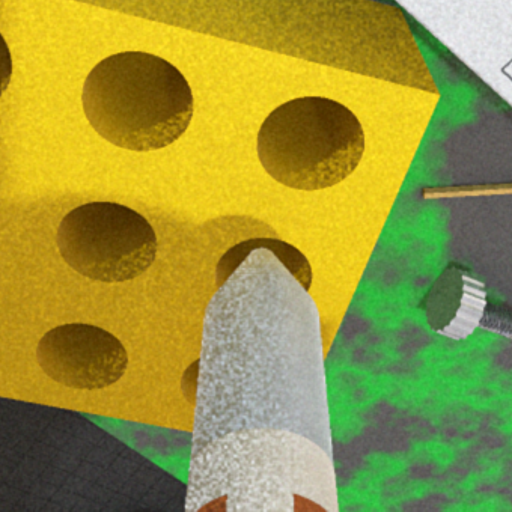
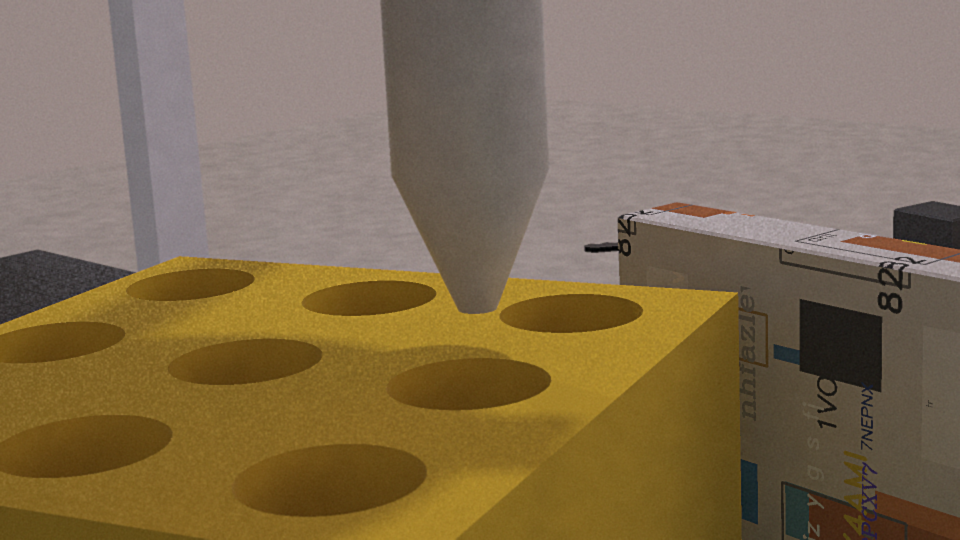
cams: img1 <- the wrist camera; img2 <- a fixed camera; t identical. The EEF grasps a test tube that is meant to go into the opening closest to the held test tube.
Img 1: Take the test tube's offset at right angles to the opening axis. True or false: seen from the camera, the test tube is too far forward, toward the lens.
True
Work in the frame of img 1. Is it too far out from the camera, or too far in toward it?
Too far in toward the camera, 13.1 mm.
